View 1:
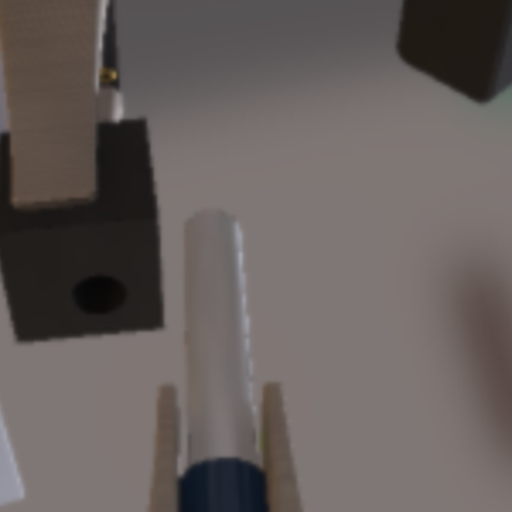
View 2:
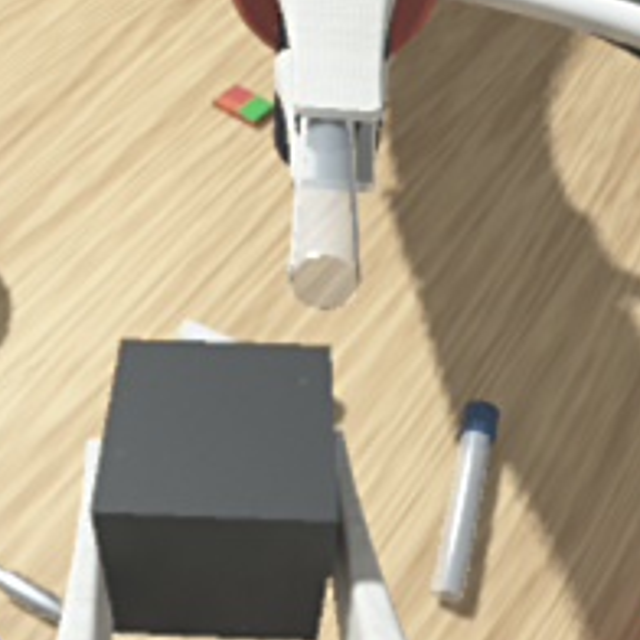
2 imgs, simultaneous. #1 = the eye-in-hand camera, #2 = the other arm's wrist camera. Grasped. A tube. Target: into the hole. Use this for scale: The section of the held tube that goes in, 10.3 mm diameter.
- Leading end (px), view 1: [211, 229]
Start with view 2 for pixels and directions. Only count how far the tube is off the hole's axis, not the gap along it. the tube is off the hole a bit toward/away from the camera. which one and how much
toward, 22.0 mm
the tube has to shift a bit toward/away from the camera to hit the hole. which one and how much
away, 22.0 mm
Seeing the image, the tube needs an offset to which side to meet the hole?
The left
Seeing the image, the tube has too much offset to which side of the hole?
The right
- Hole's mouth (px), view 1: [99, 295]
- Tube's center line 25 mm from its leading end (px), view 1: [215, 323]
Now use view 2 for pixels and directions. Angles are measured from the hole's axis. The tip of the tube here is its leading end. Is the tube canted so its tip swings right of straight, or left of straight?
Left
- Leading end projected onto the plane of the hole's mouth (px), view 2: [324, 294]
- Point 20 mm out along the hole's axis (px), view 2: [210, 316]
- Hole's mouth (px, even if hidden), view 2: [202, 399]
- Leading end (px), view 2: [324, 282]
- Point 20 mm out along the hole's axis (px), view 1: [104, 372]
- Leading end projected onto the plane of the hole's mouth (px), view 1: [209, 219]
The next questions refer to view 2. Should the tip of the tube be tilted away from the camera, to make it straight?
Yes
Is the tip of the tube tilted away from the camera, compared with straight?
No
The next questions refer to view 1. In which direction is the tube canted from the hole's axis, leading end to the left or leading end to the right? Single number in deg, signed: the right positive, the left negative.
5
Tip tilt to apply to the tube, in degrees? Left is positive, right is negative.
+5°
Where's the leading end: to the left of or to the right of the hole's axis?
Right
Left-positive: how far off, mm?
-22.8 mm
